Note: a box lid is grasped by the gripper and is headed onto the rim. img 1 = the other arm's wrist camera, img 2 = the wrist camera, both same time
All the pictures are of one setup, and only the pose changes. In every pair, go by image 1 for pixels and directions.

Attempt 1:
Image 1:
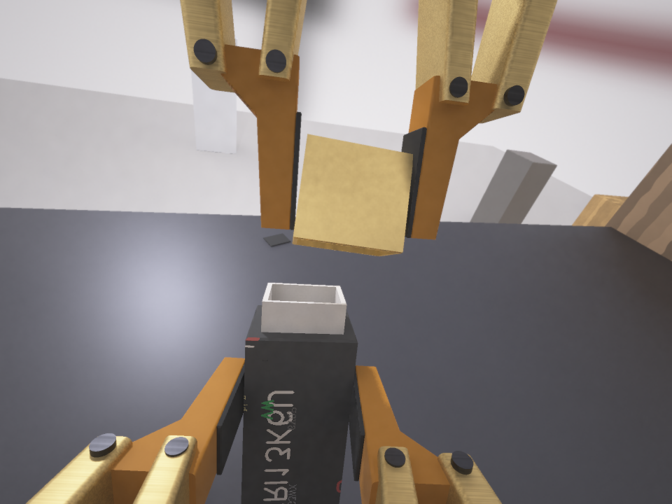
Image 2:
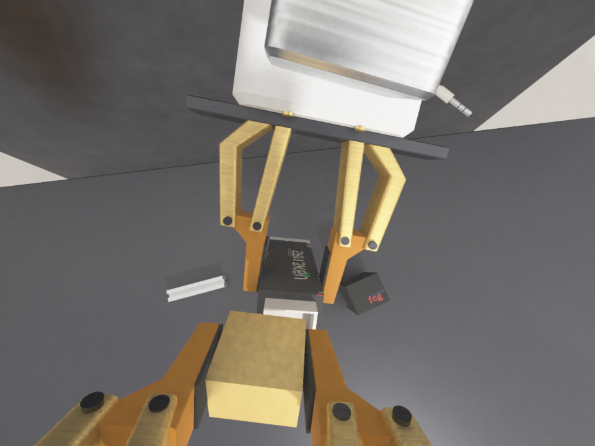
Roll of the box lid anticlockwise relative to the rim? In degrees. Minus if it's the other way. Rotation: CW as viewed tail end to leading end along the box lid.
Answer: 0.6
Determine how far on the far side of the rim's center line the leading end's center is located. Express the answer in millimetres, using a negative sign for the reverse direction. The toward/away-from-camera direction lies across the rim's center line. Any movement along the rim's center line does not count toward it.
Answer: -6.9
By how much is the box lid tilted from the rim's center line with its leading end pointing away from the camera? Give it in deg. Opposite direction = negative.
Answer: -17.1
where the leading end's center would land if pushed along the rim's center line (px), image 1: [337, 303]

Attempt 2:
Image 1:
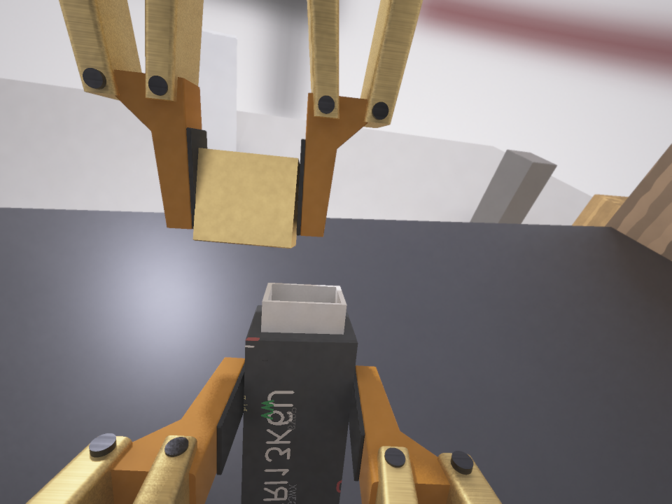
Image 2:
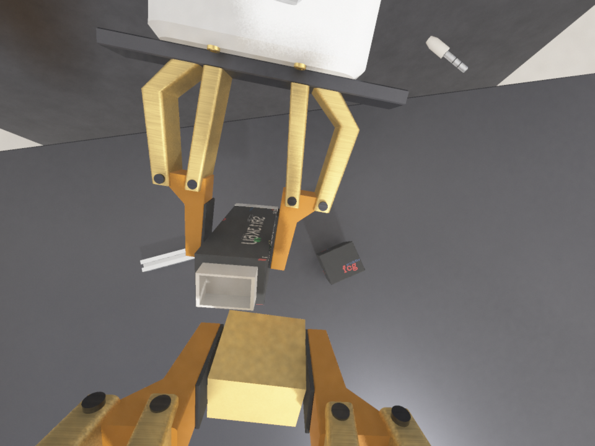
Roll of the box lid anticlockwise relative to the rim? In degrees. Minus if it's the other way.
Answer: -3.6
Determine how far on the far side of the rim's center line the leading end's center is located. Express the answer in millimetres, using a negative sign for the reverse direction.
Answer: 9.8
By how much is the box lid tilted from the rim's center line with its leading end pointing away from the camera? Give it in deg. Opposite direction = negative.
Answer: -9.7
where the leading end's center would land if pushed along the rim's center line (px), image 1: [248, 281]

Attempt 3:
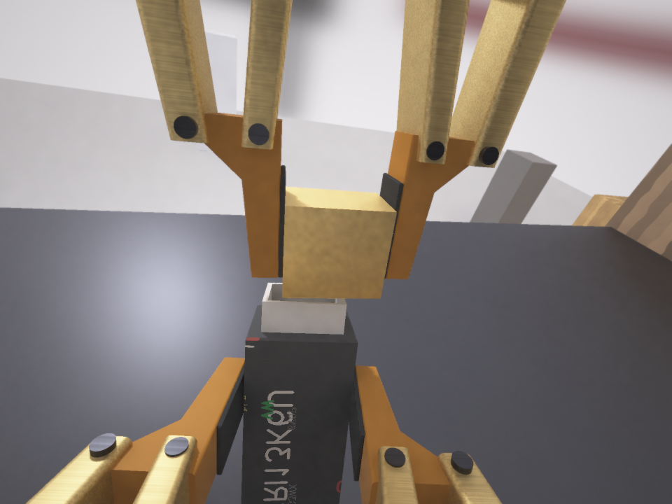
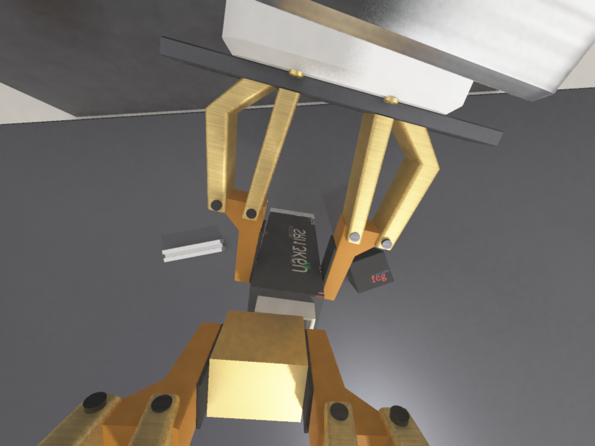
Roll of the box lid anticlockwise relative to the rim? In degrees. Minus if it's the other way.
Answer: 2.7
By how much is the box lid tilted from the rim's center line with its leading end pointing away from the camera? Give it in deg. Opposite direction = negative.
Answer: 11.2
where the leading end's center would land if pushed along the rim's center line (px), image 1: [327, 294]

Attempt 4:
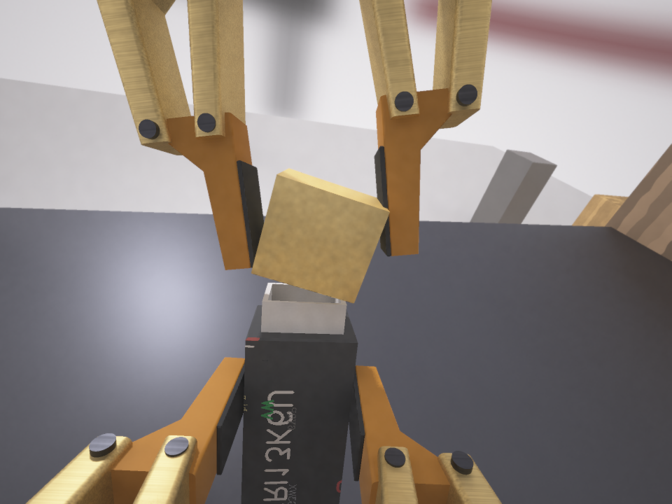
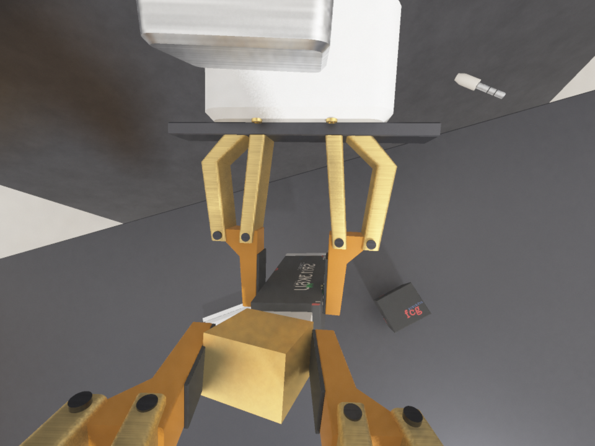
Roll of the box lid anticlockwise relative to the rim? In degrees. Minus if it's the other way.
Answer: -4.8
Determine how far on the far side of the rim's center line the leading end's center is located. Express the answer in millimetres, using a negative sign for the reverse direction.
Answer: -4.9
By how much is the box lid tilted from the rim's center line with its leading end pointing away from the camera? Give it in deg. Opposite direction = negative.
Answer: 6.9
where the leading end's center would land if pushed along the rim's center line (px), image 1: [304, 298]
